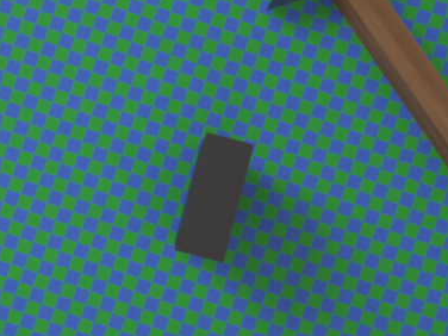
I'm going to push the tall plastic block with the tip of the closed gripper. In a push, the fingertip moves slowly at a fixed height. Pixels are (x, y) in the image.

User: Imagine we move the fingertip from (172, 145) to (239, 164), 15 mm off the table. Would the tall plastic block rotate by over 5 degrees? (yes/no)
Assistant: yes
